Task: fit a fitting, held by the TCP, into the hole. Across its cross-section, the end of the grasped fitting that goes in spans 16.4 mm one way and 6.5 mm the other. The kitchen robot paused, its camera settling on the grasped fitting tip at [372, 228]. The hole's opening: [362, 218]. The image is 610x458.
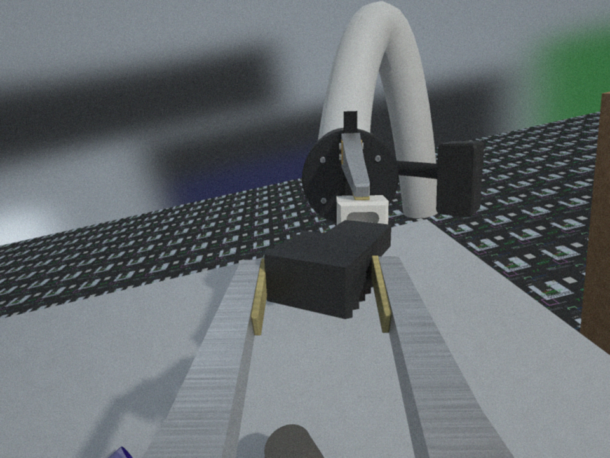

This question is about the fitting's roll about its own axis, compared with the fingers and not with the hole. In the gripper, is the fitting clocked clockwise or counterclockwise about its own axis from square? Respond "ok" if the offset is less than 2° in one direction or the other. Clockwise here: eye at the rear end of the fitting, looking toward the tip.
ok
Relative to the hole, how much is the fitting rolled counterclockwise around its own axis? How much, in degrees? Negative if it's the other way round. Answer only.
-1
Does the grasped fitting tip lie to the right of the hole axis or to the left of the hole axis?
Right
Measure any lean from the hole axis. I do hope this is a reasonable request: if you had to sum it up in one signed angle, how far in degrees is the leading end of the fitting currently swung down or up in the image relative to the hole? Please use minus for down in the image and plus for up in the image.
+3°
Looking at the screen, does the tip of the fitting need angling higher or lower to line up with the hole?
Lower
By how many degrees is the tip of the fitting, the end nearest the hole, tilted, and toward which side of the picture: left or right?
24° to the right
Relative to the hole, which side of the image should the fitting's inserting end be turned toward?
Left
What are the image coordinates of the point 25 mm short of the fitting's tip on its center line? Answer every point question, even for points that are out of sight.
[352, 244]
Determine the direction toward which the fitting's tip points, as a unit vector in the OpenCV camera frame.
[0.45, -0.25, 0.86]
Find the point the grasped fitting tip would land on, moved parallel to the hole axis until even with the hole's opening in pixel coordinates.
[367, 218]
